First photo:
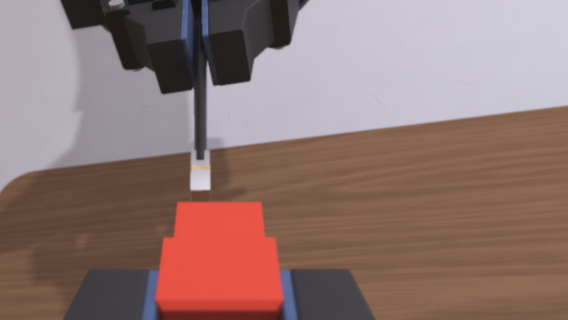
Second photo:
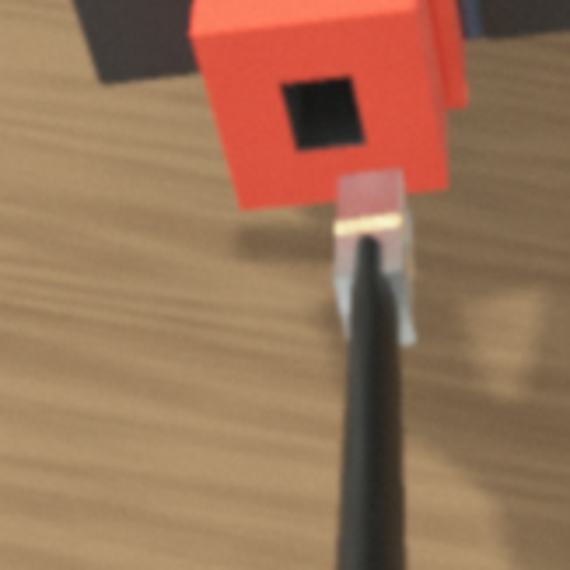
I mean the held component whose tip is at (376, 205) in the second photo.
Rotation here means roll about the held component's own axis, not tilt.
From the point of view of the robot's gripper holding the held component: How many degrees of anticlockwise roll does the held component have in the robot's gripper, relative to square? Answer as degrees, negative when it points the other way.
10
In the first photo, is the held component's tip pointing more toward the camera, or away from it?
toward
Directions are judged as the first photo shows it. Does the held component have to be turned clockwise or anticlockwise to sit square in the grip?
anticlockwise
